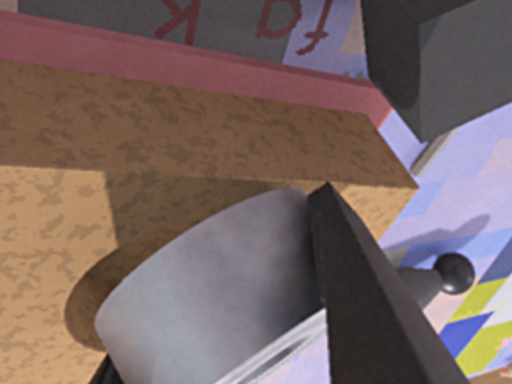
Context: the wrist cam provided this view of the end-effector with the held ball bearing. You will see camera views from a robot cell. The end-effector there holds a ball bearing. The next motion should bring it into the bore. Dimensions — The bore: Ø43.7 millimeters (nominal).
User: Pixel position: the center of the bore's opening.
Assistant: [176, 292]
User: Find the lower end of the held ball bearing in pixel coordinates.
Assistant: [208, 263]
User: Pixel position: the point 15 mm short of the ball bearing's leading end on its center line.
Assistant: [253, 336]
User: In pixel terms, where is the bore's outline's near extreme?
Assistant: [152, 232]
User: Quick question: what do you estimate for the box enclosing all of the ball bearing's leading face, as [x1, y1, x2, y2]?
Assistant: [94, 188, 307, 334]
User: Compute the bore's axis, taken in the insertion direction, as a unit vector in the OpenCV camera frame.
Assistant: [-0.38, -0.68, 0.63]
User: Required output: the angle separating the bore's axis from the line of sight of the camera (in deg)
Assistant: 58.4°
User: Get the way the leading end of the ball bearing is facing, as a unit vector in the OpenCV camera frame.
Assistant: [-0.56, -0.76, 0.33]
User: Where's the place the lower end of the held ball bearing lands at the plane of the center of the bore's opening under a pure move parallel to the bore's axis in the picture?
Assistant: [195, 231]
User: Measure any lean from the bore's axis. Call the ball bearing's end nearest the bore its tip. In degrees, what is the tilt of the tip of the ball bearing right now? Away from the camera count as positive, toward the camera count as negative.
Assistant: -17.0°
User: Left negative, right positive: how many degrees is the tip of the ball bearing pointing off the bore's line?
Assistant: -11.2°
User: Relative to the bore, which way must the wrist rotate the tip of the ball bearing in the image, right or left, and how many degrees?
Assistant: Right, 11.2 degrees
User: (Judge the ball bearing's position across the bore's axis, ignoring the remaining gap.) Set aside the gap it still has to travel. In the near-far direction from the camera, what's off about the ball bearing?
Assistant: It's too near the camera.
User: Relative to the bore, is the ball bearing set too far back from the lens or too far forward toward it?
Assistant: Too far forward toward the lens, 17.5 mm.
